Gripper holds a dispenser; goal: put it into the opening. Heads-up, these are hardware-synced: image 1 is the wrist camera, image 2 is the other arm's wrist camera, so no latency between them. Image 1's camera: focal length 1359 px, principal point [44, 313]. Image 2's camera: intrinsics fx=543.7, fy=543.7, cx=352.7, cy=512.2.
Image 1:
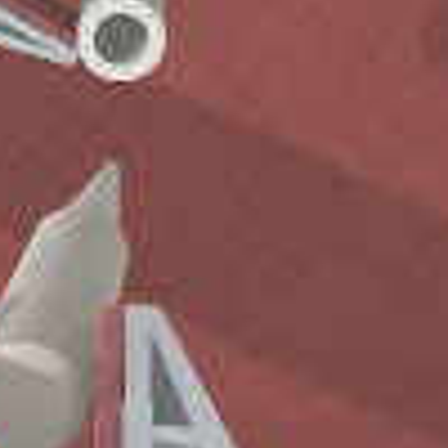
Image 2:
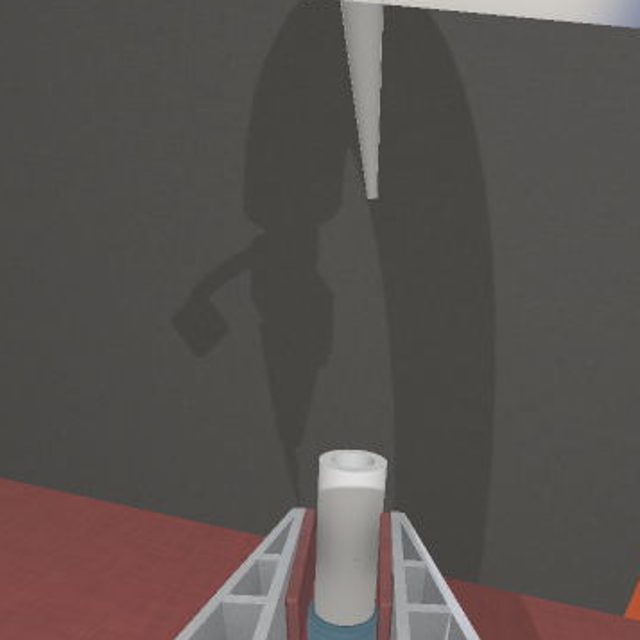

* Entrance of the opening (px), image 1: [121, 39]
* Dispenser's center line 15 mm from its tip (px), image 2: [366, 96]
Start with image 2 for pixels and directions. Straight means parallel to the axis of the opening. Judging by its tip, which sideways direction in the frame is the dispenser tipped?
Right
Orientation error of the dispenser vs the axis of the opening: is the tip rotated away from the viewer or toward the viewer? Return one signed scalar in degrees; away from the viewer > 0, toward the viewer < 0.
9
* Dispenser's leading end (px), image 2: [372, 198]
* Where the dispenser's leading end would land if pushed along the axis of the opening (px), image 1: [118, 41]
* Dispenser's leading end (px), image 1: [111, 168]
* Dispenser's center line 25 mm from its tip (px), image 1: [92, 217]
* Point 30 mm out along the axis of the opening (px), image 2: [361, 319]
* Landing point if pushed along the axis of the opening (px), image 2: [355, 460]
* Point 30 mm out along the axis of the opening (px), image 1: [118, 107]
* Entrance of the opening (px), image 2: [353, 460]
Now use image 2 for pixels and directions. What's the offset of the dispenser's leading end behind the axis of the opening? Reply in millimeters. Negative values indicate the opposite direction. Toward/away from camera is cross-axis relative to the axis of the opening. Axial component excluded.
-0.3
